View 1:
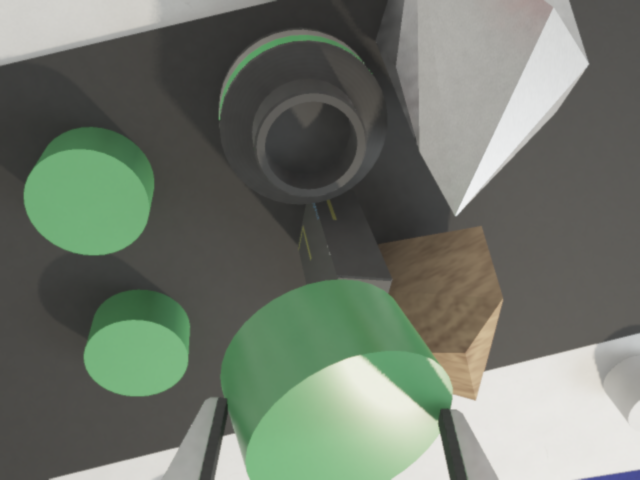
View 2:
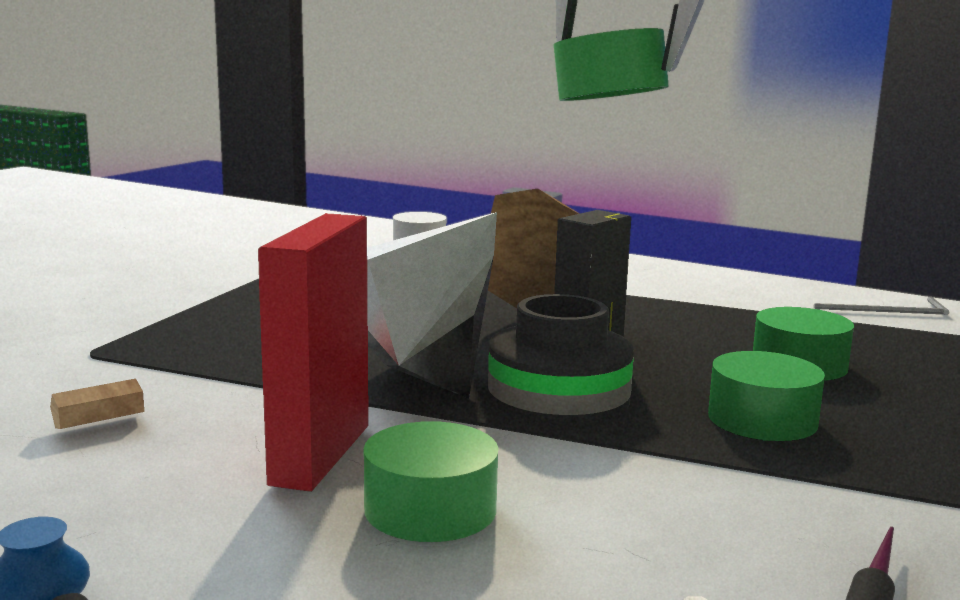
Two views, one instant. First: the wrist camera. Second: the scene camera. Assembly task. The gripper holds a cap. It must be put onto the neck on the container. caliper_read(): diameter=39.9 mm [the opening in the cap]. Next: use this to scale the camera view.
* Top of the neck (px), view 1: (311, 147)
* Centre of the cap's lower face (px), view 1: (316, 357)
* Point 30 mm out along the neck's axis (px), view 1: (325, 186)
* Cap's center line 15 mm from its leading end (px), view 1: (340, 407)
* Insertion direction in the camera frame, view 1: [-0.14, -0.52, 0.84]
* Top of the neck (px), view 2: (563, 306)
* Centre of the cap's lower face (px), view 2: (613, 94)
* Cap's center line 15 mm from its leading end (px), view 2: (610, 55)
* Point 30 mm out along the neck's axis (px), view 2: (566, 236)
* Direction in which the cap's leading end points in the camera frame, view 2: [0.11, 0.99, 0.13]
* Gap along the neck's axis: 87.0 mm
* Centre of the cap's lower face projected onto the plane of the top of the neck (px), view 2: (601, 302)
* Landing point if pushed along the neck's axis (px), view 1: (280, 187)
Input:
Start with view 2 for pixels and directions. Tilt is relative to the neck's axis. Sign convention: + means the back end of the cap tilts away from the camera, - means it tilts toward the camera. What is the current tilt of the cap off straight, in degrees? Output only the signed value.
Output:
+8
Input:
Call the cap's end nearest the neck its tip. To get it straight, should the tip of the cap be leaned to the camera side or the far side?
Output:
Lean it 8° to the far side.
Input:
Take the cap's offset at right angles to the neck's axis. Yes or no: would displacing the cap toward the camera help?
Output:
Yes
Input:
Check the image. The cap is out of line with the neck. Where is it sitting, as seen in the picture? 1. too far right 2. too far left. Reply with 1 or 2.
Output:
1
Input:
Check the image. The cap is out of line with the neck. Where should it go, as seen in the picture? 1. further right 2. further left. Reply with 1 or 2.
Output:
2
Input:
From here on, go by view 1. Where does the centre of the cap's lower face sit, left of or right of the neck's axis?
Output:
Left
